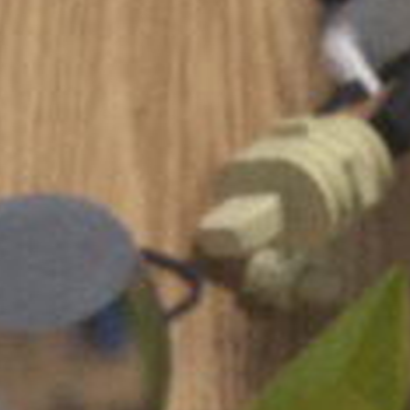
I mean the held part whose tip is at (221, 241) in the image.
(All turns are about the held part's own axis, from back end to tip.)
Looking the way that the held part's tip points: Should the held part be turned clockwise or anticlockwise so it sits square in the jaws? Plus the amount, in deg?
clockwise, 10°
